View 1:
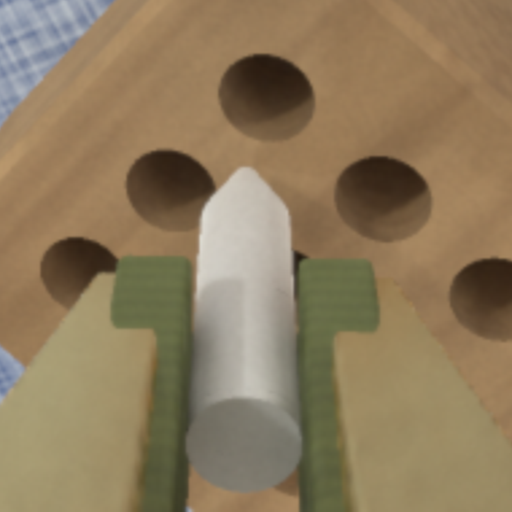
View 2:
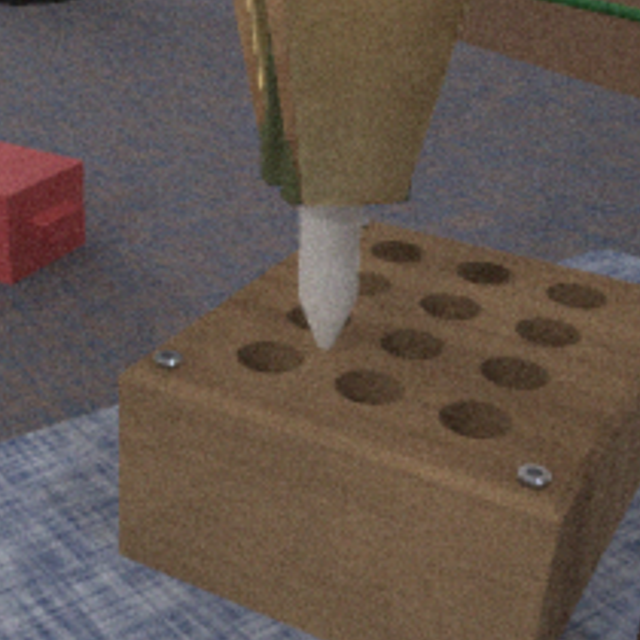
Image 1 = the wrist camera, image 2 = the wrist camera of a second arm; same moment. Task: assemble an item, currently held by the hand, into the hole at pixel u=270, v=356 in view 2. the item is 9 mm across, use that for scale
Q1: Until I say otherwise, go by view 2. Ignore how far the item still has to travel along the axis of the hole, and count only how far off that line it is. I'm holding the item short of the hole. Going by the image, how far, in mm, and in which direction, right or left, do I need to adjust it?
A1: 8.3 mm, left

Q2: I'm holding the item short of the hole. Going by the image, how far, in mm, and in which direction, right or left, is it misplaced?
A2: 8.3 mm, right

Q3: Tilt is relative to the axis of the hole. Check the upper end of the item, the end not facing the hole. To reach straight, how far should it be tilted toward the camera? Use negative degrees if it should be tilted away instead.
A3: 9°

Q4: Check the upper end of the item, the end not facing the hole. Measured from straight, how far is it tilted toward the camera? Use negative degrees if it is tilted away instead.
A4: -9°

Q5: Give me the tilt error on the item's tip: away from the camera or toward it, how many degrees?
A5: Toward the camera, 9°

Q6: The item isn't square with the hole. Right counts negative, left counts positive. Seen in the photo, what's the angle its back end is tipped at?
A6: 3°
